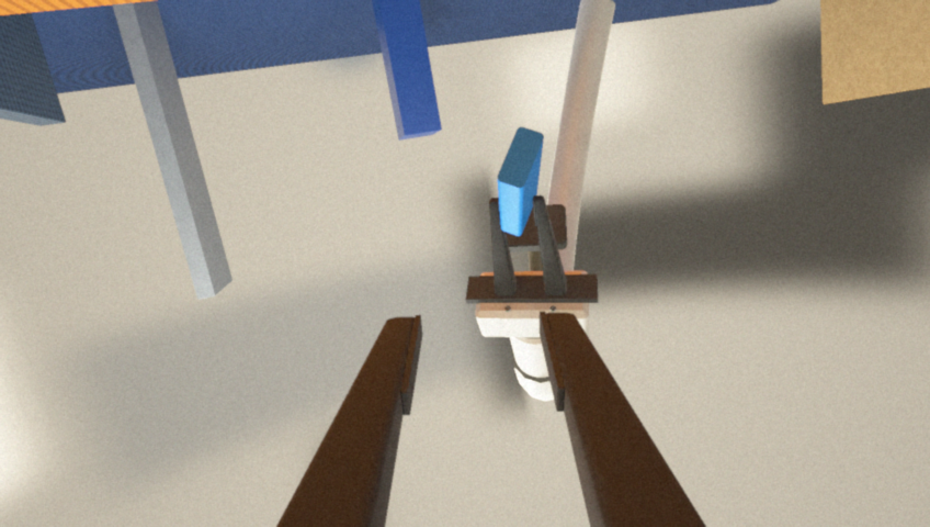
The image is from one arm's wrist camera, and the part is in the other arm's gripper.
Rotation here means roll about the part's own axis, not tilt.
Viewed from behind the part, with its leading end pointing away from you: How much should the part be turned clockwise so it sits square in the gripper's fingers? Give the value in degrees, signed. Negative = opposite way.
20

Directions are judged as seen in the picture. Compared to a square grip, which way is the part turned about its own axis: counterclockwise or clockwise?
clockwise

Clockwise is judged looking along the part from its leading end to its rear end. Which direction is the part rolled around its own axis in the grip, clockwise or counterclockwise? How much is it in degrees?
20 deg clockwise

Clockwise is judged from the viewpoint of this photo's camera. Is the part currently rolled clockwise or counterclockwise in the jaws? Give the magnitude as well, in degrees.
20 deg clockwise

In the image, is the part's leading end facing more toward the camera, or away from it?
toward
